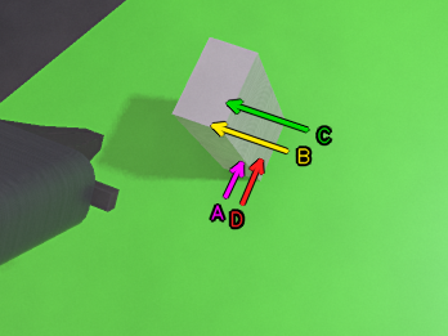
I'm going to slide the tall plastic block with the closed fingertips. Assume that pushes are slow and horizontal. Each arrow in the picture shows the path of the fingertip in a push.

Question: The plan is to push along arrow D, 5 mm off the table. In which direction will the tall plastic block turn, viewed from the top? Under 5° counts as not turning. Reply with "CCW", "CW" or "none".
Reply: CCW
